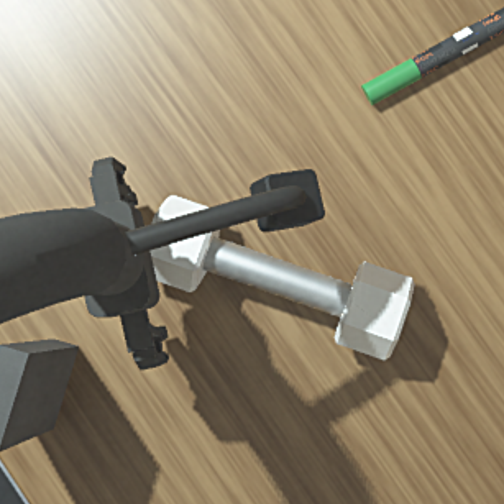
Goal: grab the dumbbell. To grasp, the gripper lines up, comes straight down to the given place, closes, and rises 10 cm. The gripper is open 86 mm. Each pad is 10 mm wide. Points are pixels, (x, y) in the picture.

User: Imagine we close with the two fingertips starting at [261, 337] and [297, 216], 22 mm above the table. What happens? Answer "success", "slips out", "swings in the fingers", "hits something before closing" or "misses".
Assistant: success
